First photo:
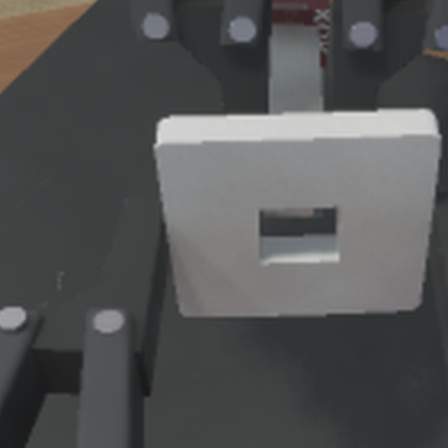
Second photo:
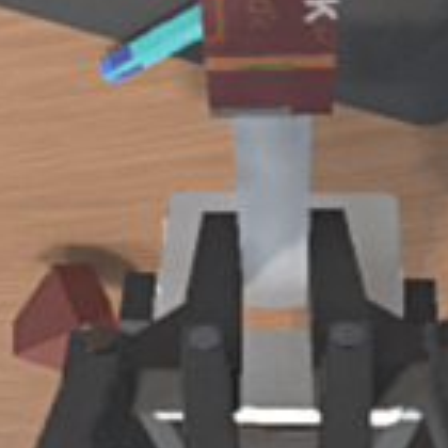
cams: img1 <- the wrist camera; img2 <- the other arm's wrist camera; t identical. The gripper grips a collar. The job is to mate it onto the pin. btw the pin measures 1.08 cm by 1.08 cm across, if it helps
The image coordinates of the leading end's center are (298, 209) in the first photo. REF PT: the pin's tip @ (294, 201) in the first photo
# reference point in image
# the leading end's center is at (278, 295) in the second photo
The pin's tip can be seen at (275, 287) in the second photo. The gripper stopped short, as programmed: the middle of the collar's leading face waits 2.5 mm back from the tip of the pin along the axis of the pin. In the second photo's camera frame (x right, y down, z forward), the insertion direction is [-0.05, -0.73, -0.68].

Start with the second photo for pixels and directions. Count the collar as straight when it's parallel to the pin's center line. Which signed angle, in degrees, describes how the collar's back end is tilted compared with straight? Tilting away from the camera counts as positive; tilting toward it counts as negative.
+5°
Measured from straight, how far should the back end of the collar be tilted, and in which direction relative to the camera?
5°, toward the camera
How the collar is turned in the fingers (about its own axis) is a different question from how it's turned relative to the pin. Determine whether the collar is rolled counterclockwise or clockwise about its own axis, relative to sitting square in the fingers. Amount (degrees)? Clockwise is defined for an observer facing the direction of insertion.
0 degrees
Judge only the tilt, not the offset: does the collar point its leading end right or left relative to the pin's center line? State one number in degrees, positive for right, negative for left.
-2
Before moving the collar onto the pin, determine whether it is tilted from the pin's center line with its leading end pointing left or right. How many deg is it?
2 degrees left
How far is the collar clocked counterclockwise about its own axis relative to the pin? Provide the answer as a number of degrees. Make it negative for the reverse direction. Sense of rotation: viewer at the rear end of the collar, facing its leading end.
4
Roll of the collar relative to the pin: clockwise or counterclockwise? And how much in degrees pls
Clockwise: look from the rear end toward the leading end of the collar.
4 degrees counterclockwise
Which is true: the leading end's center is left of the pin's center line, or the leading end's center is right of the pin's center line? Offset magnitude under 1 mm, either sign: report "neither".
neither
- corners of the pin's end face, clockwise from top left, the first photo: (276, 187), (314, 188), (312, 216), (275, 215)
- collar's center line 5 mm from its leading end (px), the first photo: (299, 230)
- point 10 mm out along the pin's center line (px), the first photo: (295, 239)
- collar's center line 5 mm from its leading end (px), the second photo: (279, 306)
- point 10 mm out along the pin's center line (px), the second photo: (275, 313)
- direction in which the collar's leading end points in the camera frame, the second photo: [-0.08, -0.67, -0.74]
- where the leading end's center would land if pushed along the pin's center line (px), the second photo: (278, 288)
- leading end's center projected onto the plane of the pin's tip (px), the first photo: (298, 200)
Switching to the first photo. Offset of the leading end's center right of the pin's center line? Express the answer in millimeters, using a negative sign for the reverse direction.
1
